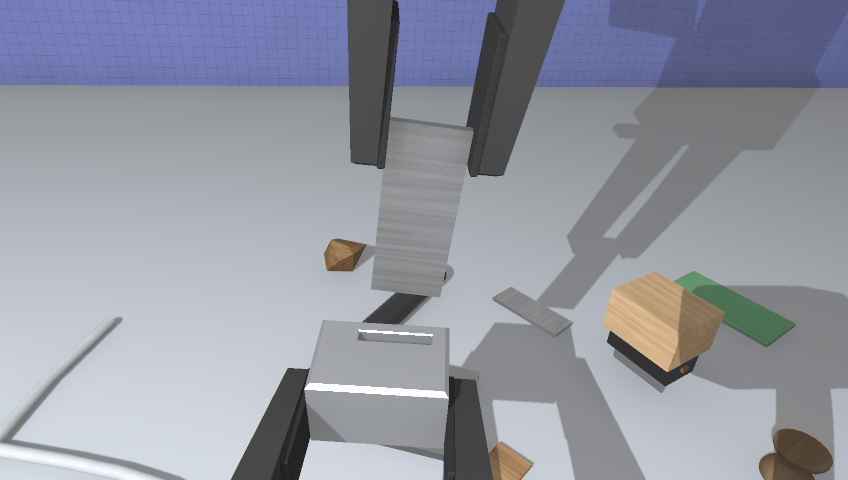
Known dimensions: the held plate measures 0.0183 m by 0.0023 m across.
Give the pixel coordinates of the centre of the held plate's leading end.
(405, 291)

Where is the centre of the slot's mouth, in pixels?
(395, 337)

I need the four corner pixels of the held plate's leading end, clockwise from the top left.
(371, 284), (440, 292), (439, 298), (370, 289)

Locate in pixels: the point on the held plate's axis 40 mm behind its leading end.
(426, 157)

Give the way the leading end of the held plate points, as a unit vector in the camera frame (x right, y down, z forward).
[-0.13, 0.79, 0.59]

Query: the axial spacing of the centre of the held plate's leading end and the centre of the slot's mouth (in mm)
8.9 mm

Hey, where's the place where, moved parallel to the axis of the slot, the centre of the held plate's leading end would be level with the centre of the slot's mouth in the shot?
(405, 315)

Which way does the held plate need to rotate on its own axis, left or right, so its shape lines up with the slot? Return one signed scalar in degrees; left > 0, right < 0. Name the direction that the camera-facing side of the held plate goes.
1

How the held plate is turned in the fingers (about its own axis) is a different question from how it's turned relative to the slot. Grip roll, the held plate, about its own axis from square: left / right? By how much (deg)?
Left, 5 deg

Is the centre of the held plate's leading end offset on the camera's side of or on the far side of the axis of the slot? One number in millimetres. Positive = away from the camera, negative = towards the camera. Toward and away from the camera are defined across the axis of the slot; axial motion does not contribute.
8.2

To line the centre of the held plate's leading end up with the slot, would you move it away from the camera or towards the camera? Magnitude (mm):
Towards, 8.2 mm

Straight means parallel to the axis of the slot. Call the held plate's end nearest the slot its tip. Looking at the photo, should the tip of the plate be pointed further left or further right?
It should be pointed further right.

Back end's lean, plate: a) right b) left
a

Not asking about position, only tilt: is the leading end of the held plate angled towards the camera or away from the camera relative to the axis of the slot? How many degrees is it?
0 deg

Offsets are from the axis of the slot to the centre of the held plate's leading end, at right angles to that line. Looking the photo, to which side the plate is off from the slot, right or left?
Right

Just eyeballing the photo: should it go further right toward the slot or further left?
It should go further left.
